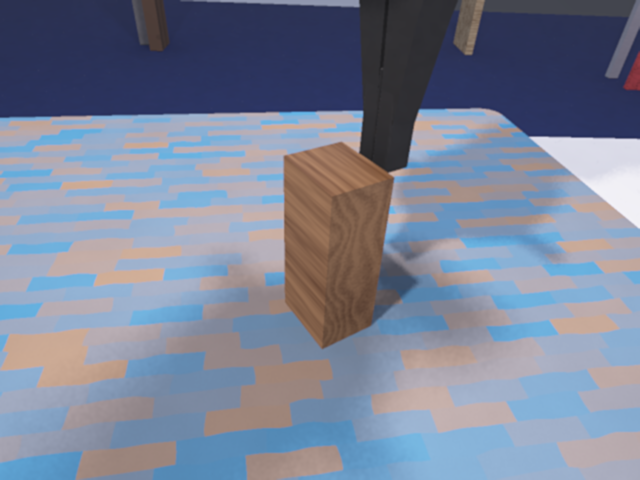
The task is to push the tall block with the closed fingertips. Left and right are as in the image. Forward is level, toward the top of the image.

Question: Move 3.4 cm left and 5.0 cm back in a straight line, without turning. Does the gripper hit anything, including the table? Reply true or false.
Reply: true
